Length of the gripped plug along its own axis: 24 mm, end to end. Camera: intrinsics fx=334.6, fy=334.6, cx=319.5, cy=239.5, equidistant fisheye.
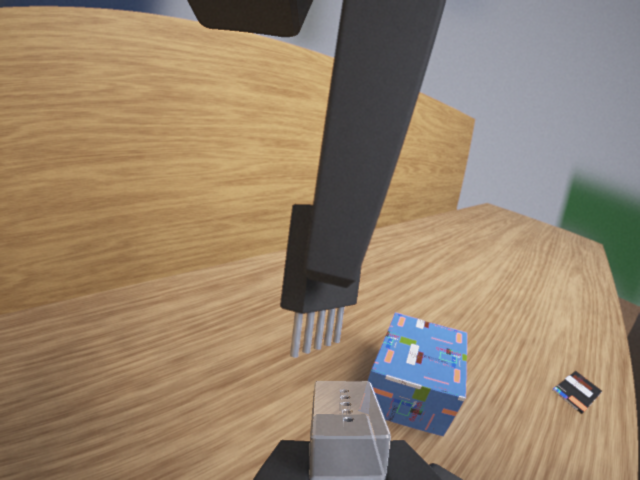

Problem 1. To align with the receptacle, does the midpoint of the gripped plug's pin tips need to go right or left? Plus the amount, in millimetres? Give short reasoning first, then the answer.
Tip at [317, 348], receptacle at [346, 403]
Gap along the axis ≈ 12.5 mm
Pushed straight in, it lands at [315, 410]
Its miss has a component of 30.4 px left
Scale that way ≈ 5.19 px/mm
Offset = 30.4 / 5.19 = 5.9 mm
=> right, 5.9 mm
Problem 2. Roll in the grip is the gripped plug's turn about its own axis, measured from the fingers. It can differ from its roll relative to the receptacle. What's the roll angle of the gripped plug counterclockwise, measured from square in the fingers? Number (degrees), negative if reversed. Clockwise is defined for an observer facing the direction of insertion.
-31
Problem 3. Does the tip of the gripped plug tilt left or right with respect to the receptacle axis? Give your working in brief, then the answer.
Tip at [317, 348]
10 mm back along its center line: [323, 294]
If it were straight, that would be at [318, 293]
The difference has a component of 5.6 px right
At about 5.66 px/mm, that's 5.6 / 5.66 = 1.0 mm
Its tail end leans asin(1.0 / 10) = 6° that way, so its tip points left
=> left
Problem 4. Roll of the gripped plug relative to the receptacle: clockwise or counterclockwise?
clockwise
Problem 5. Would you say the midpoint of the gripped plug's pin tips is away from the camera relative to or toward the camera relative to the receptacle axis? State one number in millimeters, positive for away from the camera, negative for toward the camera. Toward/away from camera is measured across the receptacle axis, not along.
-3.5
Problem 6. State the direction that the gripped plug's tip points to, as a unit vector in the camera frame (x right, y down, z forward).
[-0.12, 0.99, -0.03]
